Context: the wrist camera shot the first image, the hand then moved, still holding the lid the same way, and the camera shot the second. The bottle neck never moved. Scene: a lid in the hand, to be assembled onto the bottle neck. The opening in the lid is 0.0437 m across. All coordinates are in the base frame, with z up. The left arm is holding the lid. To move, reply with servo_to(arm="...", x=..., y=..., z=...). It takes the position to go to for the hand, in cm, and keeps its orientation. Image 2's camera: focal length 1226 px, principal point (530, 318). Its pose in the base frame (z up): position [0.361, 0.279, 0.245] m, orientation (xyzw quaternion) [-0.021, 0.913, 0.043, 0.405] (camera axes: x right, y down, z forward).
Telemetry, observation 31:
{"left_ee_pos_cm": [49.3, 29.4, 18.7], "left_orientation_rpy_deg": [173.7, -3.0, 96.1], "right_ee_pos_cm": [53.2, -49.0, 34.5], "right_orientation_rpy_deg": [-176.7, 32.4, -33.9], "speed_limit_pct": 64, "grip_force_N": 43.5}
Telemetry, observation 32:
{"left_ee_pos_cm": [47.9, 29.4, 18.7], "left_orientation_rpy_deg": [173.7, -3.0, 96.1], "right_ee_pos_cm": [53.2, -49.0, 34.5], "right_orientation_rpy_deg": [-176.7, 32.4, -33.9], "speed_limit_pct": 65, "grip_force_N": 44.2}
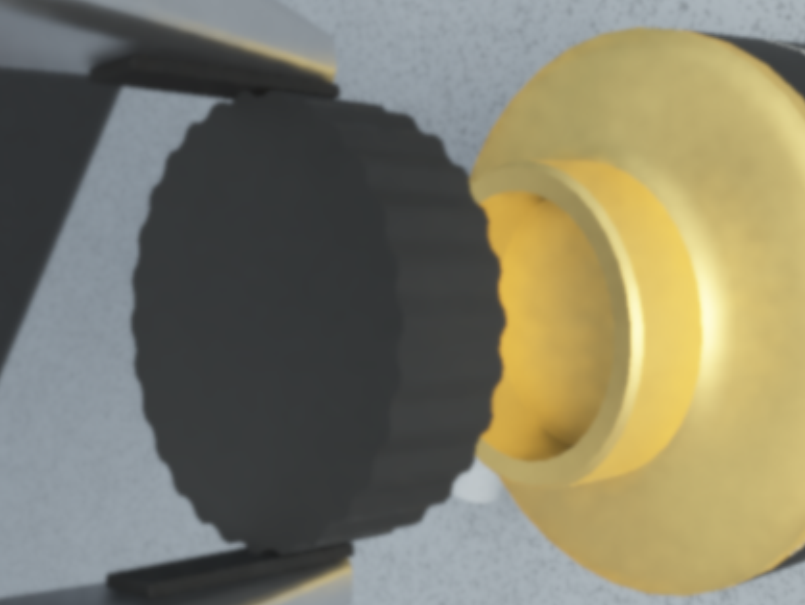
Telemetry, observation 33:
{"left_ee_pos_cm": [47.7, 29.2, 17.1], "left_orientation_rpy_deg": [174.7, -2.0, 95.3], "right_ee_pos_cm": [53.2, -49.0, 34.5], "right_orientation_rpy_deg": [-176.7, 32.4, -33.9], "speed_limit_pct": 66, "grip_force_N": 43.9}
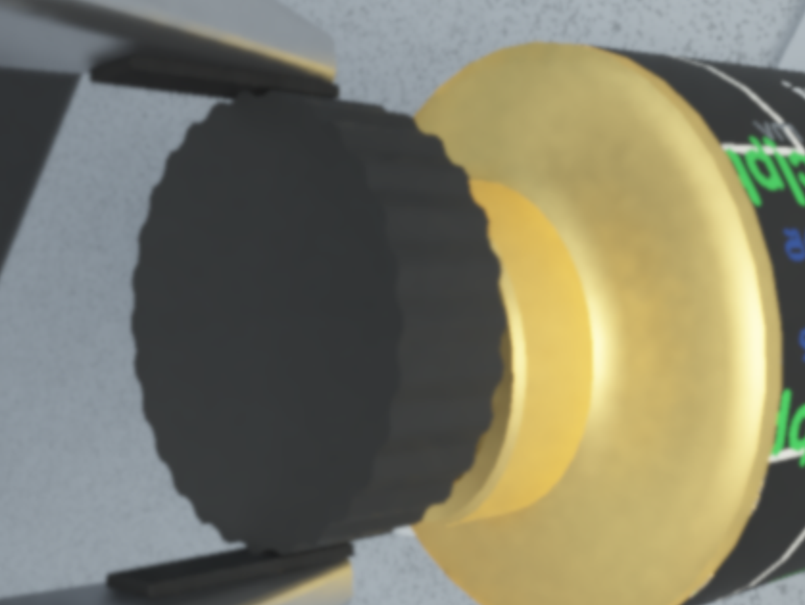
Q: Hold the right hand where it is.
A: servo_to(arm="right", x=53.2, y=-49.0, z=34.5)

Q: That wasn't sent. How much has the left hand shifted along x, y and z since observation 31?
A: [-1.6, -0.2, -1.6]
